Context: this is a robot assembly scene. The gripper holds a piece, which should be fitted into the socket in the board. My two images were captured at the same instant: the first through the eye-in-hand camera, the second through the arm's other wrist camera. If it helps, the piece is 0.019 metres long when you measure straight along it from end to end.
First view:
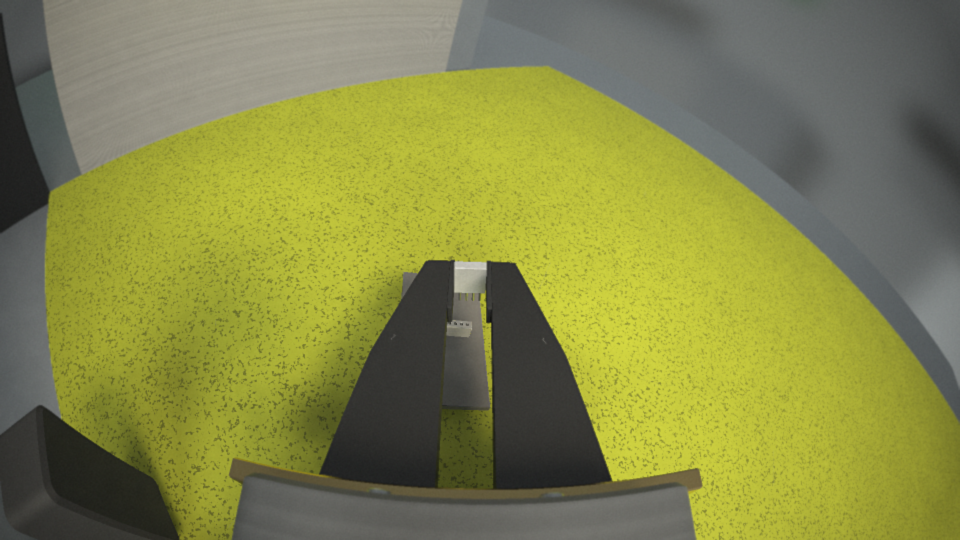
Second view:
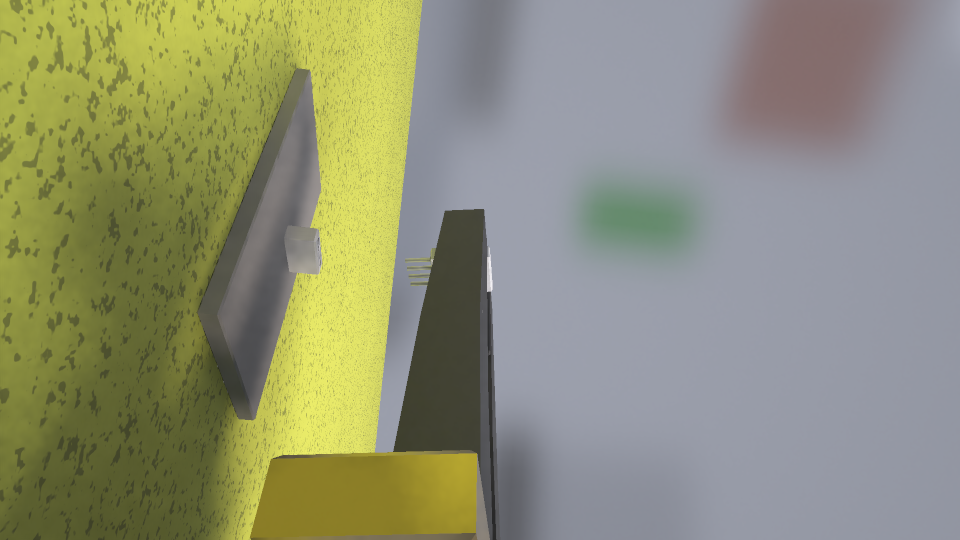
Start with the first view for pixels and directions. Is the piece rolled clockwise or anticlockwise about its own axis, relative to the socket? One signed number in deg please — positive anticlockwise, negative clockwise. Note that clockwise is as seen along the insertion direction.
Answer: -5

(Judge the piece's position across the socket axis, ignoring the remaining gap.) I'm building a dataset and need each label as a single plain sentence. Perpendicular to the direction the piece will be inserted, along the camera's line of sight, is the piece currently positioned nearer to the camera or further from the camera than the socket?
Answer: It is positioned nearer to the camera.

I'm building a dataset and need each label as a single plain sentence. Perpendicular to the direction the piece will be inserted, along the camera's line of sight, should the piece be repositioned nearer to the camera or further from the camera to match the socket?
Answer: It should be repositioned further from the camera.

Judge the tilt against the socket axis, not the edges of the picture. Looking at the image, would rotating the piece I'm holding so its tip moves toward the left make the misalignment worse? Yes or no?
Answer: No

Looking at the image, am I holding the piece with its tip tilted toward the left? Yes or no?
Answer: No

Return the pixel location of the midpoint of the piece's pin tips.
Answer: [469, 299]

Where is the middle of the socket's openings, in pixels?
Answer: [458, 323]

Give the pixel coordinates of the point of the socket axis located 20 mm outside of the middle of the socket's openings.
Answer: [468, 294]

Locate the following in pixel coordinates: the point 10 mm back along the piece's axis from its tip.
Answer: [470, 282]

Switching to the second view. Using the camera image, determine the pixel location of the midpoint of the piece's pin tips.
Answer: [408, 272]

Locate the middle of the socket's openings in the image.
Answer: [319, 252]

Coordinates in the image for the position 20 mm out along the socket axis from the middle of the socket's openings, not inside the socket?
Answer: [408, 261]

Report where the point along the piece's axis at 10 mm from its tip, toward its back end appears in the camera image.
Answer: [452, 270]

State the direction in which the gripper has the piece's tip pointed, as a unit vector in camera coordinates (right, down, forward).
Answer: [-1.00, 0.04, 0.04]

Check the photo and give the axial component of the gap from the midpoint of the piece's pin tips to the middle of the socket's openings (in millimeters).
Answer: 20.3

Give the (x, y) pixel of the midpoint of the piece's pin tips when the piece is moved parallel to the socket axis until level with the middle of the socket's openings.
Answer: [316, 262]

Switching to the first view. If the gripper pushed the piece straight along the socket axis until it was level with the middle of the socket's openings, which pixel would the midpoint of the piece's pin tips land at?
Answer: [459, 329]

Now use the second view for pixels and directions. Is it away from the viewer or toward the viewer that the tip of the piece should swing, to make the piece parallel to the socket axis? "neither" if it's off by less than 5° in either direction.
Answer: toward
